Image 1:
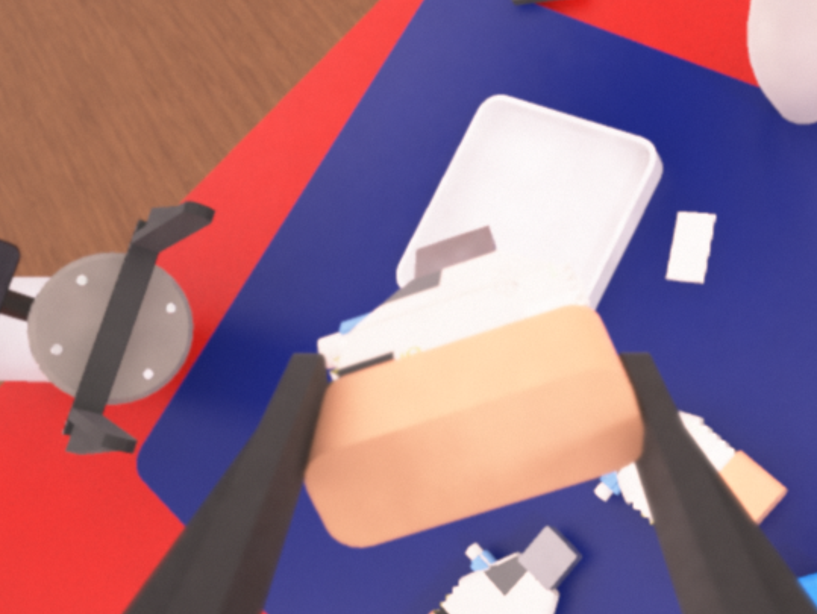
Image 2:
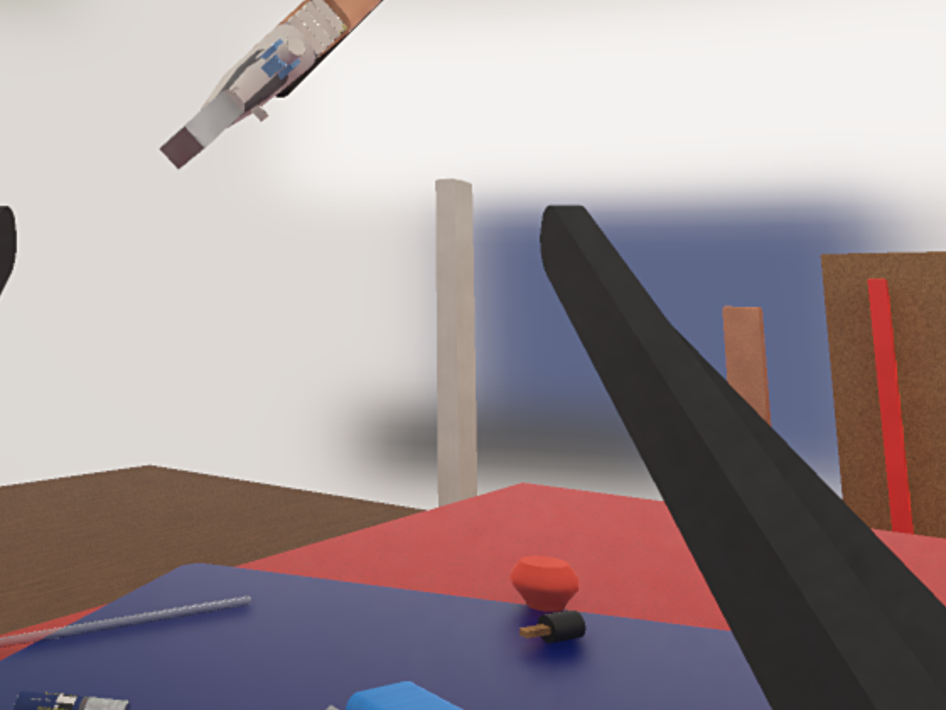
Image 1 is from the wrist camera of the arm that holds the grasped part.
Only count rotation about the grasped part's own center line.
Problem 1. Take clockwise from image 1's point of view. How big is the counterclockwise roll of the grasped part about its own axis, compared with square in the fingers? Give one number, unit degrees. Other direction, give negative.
+19
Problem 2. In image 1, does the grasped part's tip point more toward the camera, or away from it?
away
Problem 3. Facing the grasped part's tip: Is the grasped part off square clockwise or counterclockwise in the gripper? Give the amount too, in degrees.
19 degrees clockwise
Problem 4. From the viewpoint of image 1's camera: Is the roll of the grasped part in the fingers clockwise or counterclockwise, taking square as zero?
counterclockwise
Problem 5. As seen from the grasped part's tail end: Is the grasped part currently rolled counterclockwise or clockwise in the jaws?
counterclockwise
